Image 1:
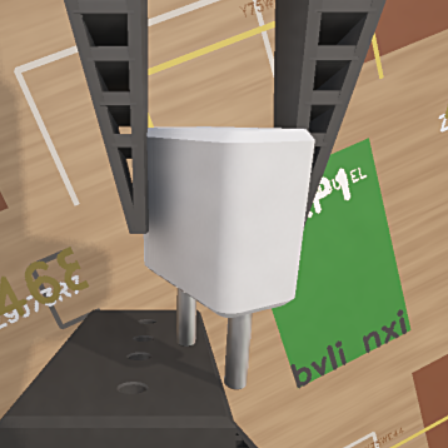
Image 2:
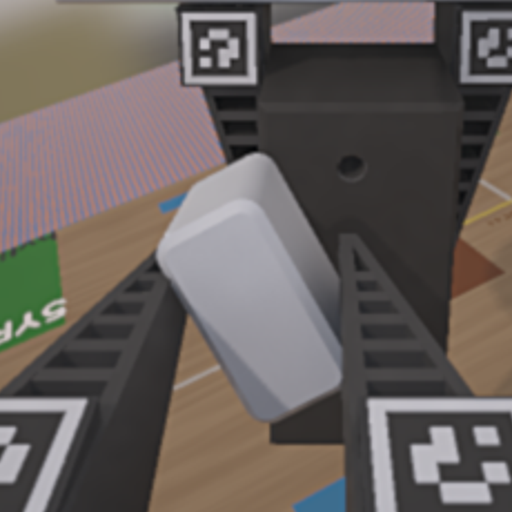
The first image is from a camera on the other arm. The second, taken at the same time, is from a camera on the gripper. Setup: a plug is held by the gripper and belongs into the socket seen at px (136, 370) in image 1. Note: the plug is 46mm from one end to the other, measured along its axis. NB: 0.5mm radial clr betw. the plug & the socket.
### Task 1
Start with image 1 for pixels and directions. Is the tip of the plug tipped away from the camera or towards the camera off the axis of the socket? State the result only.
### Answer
Away
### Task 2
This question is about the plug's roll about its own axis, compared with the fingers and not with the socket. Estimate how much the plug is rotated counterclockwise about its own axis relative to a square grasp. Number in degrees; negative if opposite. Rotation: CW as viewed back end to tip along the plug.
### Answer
28
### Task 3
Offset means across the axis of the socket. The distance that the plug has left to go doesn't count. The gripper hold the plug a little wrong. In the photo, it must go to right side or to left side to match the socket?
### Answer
Left side
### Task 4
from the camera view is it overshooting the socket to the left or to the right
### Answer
to the right
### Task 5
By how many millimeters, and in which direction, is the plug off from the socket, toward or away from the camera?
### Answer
1 mm toward the camera
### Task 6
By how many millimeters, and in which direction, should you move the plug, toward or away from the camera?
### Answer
1 mm away from the camera
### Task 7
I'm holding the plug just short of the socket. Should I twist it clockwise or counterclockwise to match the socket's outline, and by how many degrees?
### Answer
Clockwise, 28 degrees.
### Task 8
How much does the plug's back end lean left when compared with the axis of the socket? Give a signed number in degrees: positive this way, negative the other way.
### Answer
0
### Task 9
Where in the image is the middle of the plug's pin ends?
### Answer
[208, 362]
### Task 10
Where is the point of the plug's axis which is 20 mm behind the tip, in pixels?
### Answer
[212, 273]
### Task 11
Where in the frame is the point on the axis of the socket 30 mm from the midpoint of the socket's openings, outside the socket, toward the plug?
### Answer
[133, 229]
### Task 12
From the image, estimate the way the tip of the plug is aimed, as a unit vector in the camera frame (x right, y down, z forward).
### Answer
[0.00, 0.91, 0.41]
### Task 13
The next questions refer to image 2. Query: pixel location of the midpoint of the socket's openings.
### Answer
[351, 210]
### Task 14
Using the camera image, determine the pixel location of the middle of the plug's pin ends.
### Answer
[274, 211]
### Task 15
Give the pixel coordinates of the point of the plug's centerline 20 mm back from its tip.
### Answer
[267, 249]
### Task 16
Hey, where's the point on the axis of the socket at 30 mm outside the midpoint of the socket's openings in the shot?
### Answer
[358, 303]
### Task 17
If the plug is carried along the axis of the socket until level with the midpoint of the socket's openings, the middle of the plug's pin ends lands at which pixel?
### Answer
[274, 205]
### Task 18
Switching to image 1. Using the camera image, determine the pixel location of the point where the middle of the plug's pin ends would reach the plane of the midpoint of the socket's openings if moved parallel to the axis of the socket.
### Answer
[208, 372]
